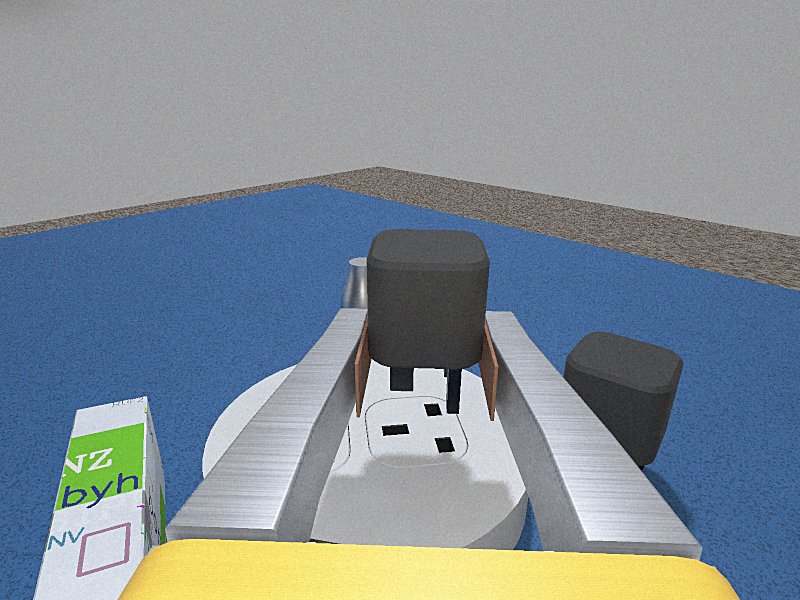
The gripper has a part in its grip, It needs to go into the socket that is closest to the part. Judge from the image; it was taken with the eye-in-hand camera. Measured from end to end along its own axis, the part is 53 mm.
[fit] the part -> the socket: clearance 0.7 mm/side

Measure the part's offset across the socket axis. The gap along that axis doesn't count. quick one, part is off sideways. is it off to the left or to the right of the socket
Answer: to the right
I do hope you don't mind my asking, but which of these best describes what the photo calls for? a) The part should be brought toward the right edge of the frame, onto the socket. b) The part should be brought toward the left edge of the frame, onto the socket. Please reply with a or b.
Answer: b
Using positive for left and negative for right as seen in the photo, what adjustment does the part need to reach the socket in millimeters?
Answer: +2.8 mm
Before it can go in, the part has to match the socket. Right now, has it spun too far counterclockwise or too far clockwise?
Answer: clockwise
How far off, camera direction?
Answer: 10.8 mm too close to the camera.
